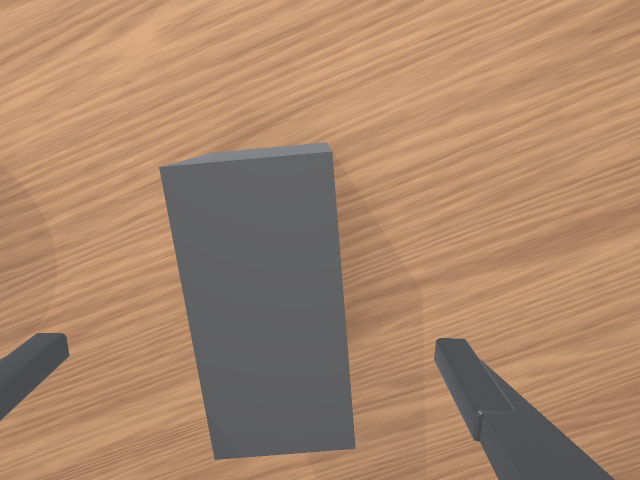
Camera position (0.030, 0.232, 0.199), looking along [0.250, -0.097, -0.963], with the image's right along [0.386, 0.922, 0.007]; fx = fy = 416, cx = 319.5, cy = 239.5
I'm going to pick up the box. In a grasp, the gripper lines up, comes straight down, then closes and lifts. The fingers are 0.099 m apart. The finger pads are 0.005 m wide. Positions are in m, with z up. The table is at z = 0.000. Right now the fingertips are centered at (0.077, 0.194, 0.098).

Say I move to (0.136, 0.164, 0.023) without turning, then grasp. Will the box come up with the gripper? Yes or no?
No

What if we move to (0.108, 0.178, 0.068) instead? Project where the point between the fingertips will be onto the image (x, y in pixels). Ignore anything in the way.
(261, 391)

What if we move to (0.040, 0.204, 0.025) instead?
(264, 175)

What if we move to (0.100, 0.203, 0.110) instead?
(317, 432)

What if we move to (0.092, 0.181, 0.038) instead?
(260, 314)

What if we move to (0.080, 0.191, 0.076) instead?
(258, 323)

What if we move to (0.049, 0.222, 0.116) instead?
(305, 233)

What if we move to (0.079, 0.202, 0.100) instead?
(283, 347)
